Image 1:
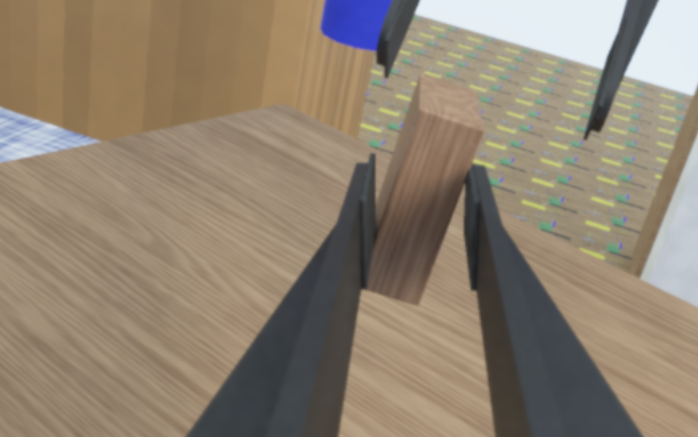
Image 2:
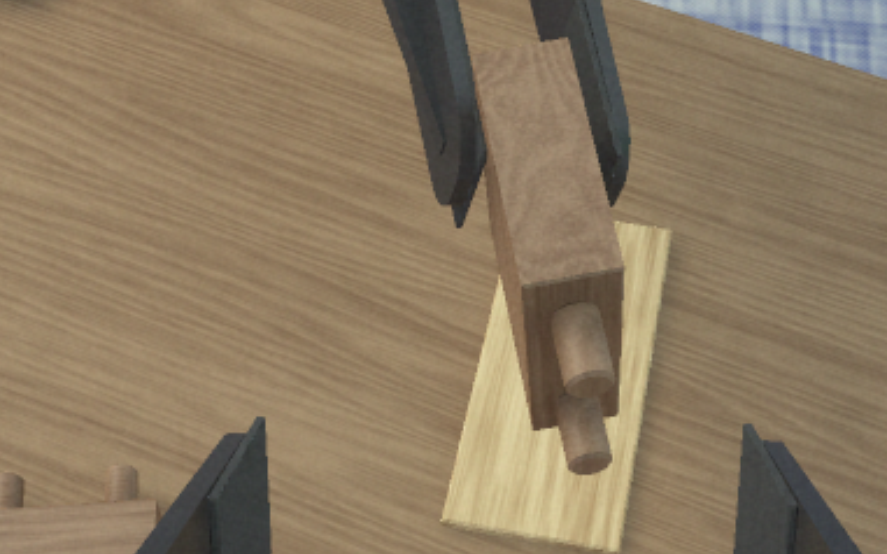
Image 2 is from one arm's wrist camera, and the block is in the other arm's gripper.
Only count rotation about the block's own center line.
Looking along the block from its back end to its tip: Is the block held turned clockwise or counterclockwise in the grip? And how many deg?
Clockwise, 17.9°
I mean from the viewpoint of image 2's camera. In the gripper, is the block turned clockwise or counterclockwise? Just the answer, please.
Counterclockwise
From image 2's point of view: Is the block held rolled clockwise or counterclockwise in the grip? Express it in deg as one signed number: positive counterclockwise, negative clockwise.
17.9
